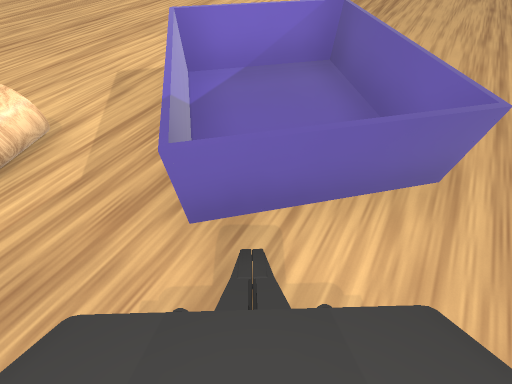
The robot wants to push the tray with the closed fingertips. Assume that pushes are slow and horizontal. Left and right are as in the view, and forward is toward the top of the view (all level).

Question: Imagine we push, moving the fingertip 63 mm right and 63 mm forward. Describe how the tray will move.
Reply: It slides, and turns counterclockwise by about 10° (seen from above).
